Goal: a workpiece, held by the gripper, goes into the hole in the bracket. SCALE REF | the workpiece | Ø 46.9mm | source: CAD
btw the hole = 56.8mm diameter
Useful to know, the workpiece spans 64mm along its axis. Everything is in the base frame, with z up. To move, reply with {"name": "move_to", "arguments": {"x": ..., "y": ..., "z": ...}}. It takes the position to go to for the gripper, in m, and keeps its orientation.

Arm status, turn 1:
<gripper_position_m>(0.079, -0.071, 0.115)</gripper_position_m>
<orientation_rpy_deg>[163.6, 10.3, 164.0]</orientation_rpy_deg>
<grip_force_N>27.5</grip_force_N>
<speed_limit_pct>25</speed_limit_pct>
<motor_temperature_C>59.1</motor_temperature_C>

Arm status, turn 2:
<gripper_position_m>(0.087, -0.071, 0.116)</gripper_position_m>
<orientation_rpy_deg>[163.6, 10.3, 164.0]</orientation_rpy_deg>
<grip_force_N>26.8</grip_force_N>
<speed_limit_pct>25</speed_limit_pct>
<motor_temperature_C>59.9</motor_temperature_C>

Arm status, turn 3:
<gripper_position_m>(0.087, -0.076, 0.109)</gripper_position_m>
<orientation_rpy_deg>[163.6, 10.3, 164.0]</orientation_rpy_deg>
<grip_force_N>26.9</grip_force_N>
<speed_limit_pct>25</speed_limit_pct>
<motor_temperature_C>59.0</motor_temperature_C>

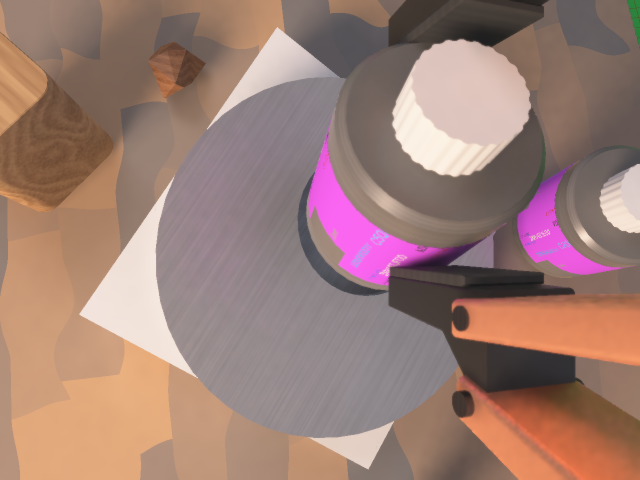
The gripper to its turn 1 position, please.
{"name": "move_to", "arguments": {"x": 0.079, "y": -0.071, "z": 0.115}}
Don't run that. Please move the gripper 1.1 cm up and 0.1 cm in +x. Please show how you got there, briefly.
Now at (0.087, -0.076, 0.109)
Move by (0.001, 0.000, 0.011)
x: 0.087 + 0.001 = 0.088
y: -0.076 + 0.000 = -0.076
z: 0.109 + 0.011 = 0.120
Final answer: {"name": "move_to", "arguments": {"x": 0.088, "y": -0.076, "z": 0.120}}
